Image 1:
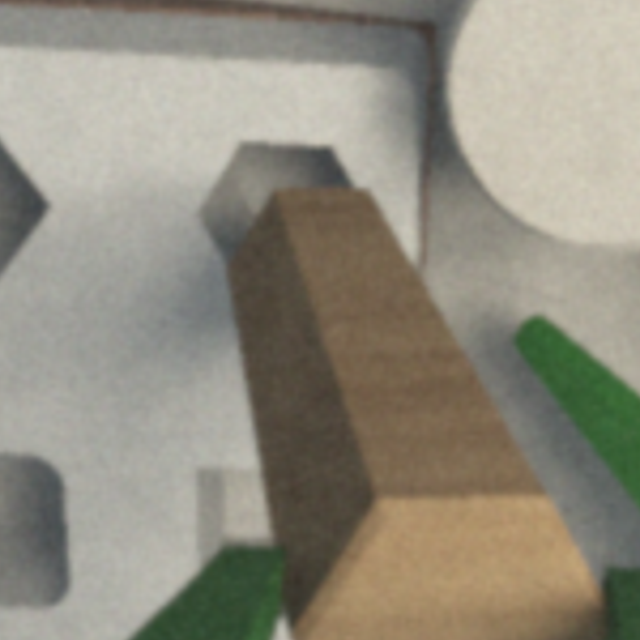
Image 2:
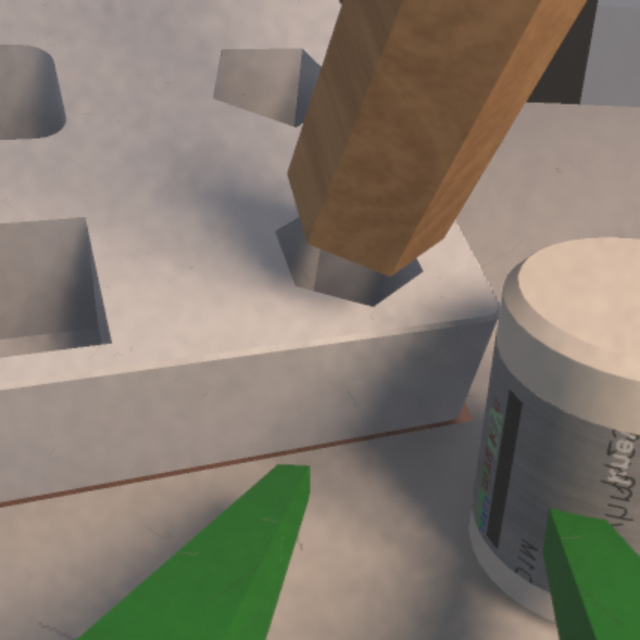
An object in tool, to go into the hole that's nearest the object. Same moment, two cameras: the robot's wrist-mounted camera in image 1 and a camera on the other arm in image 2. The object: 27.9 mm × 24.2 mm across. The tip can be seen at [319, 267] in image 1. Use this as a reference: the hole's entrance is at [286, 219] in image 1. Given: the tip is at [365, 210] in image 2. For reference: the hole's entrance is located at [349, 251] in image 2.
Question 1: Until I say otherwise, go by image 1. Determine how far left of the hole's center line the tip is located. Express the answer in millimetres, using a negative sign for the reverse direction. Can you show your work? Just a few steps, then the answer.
Tip at [319, 267], hole at [286, 219]
Gap along the axis ≈ 16.1 mm
Pushed straight in, it lands at [329, 232]
Its miss has a component of 45.7 px right
Scale that way ≈ 6.4 px/mm
Offset = 45.7 / 6.4 = 7.1 mm
Answer: -7.1

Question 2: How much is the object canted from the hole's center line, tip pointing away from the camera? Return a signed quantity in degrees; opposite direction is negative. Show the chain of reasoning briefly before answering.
Tip at [319, 267]
50 mm back along its center line: [360, 375]
If it were straight, that would be at [279, 405]
The difference has a component of 50.7 px towards the camera
At about 7.54 px/mm, that's 50.7 / 7.54 = 6.7 mm
Its tail end leans asin(6.7 / 50) = 8° that way, so its tip points away from the camera
Answer: 8

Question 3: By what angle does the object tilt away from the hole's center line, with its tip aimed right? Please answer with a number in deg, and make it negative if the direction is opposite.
-9

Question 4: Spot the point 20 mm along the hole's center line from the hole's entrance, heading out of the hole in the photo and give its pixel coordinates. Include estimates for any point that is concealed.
[270, 261]

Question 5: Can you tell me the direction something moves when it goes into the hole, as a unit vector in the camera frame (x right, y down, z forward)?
[0.03, -0.42, 0.91]

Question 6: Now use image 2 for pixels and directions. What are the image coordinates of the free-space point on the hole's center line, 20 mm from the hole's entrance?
[366, 164]

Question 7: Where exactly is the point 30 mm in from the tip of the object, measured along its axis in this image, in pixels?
[427, 75]

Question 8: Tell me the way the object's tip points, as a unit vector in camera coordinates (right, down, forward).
[-0.34, 0.45, 0.83]

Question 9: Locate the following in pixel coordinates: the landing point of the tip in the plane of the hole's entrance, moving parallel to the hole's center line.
[351, 279]
